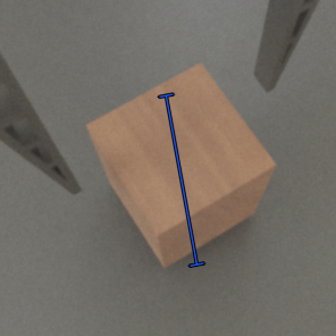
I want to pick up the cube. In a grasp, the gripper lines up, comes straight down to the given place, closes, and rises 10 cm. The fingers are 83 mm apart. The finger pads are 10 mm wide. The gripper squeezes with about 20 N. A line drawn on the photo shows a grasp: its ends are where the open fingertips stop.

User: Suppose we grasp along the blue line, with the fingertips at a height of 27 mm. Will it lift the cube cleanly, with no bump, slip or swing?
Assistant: Yes.
